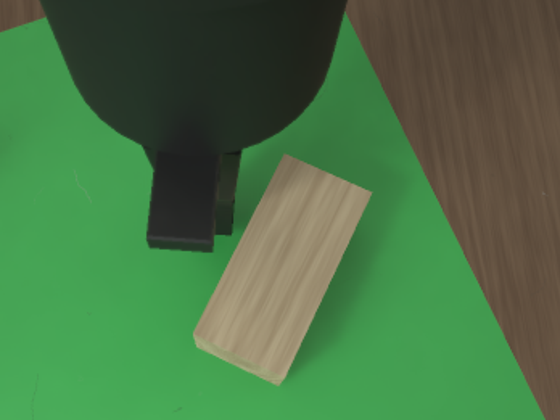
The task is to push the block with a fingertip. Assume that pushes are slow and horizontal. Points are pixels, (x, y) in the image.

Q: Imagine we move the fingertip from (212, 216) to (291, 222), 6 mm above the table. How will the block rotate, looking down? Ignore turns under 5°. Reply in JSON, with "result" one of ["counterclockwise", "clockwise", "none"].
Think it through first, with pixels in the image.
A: In the image, it goes mostly right.
The center of mass is at (281, 272). Projected to the push's height, it's at (279, 277).
The push's line passes above the center of mass.
Pushing right, above the center of mass, turns it clockwise.
Answer: {"result": "clockwise"}
